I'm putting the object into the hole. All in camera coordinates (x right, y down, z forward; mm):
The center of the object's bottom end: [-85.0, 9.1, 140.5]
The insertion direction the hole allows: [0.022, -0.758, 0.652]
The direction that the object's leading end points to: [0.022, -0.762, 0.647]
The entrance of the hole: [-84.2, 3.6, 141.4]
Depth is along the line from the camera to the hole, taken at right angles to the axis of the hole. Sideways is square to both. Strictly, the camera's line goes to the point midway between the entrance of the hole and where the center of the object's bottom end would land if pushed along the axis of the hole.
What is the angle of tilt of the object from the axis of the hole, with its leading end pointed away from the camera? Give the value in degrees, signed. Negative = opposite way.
0
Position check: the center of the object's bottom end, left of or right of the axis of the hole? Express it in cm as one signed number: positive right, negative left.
0.13
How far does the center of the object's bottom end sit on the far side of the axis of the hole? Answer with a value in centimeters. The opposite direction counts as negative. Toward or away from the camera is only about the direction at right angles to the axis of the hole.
0.27
